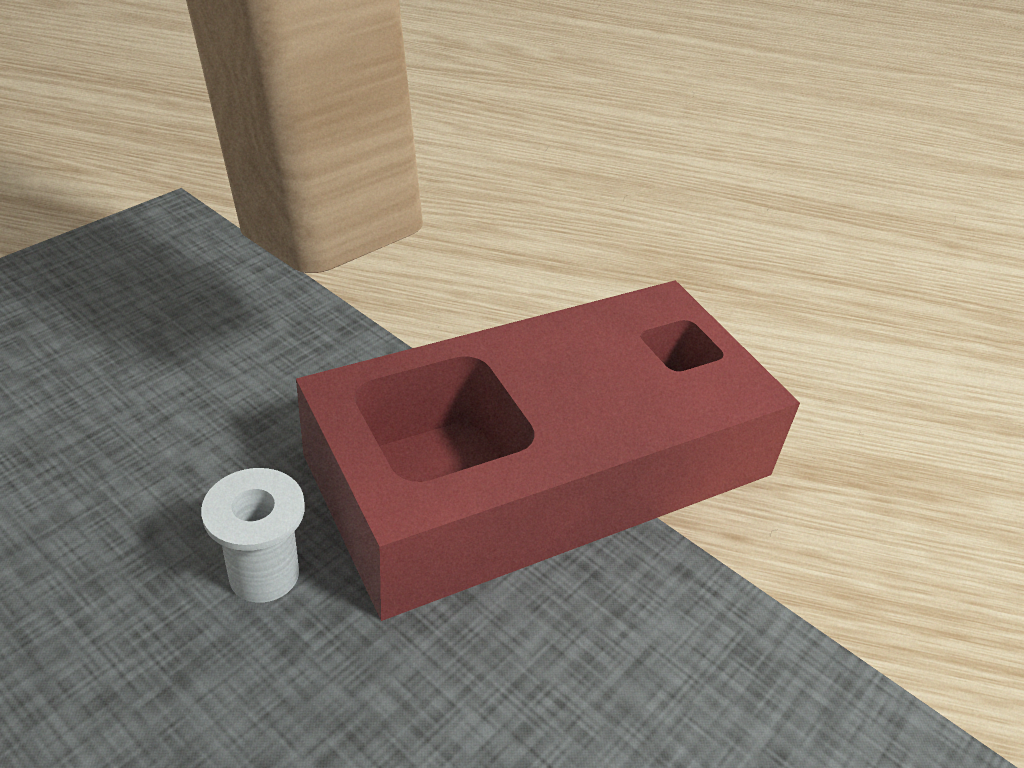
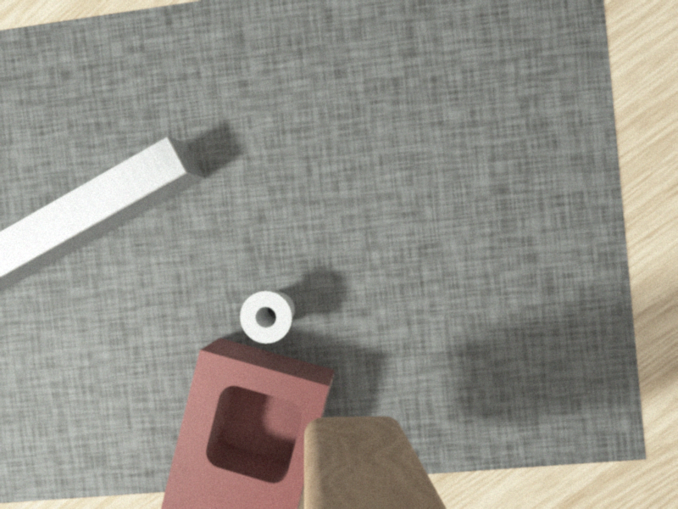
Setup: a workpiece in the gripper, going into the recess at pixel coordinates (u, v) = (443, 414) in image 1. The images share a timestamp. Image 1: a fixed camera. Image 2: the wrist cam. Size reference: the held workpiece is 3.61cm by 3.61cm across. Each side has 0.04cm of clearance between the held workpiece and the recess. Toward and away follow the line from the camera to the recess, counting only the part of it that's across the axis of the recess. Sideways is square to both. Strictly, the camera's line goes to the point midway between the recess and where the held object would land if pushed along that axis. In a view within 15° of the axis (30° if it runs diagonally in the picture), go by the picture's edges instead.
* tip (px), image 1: (331, 227)
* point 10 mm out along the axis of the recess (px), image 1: (445, 384)
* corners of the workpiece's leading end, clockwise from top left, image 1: (234, 228), (351, 184), (431, 226), (309, 278)
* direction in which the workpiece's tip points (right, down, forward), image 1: [0.04, 0.80, 0.60]
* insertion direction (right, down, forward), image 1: [-0.08, 0.73, 0.67]
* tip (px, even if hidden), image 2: (353, 465)
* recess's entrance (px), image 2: (253, 434)
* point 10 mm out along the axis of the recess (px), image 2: (247, 443)
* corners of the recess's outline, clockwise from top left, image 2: (222, 381), (305, 405), (284, 487), (202, 463)
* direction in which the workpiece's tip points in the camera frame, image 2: [-0.07, -0.01, 1.00]
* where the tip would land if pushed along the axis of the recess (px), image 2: (357, 435)
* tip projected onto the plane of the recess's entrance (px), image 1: (337, 323)

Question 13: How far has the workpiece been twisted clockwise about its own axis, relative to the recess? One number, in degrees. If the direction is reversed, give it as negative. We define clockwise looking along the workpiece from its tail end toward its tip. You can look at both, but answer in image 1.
-15

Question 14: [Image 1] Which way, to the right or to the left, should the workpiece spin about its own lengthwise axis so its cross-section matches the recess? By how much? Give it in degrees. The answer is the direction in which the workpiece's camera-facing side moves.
left, 15°

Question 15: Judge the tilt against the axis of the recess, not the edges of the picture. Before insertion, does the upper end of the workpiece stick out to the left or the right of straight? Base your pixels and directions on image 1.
left

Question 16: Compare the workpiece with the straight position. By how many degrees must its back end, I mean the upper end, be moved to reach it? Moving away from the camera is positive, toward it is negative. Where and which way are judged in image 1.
-6°

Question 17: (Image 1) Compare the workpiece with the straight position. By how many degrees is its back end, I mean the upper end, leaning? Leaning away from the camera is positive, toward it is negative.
+6°

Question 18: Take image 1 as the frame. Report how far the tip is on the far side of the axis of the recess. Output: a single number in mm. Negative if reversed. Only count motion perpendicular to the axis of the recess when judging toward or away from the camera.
36

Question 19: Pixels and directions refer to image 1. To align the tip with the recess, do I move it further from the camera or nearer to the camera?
nearer

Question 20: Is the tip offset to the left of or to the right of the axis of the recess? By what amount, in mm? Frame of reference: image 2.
right, 41 mm

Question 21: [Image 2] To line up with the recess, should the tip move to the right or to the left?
left
